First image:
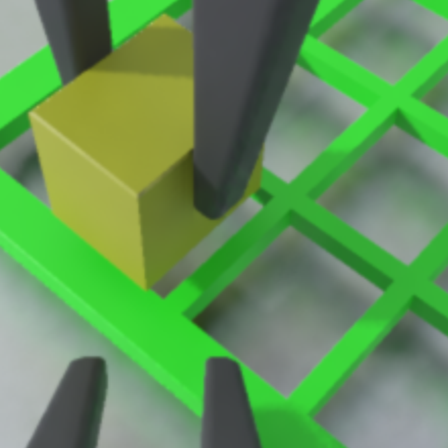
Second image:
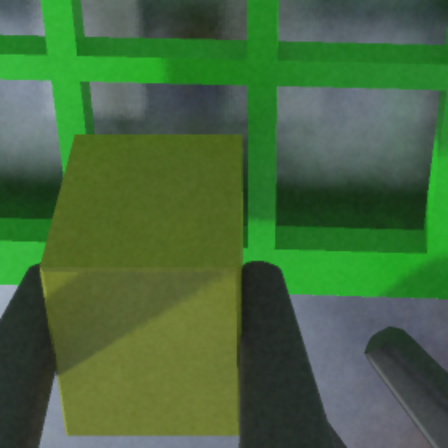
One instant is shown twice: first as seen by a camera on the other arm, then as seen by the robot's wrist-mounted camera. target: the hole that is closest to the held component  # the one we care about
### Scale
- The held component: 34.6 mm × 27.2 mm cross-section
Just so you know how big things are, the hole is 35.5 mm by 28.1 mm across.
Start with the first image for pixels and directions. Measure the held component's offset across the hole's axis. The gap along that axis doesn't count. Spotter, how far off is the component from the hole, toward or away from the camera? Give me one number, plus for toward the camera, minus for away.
+3 mm

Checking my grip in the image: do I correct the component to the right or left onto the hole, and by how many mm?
Right, 3 mm

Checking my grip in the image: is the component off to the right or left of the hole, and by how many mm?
Left, 3 mm

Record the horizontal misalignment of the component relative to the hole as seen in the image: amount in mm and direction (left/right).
3 mm left

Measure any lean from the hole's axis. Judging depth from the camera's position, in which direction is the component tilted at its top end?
Toward the camera's position

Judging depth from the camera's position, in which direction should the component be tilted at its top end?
Away from the camera's position

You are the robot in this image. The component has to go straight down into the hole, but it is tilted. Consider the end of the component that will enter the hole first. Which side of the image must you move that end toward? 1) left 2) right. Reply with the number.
2

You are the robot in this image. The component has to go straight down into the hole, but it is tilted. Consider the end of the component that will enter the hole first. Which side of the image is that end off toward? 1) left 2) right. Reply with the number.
1
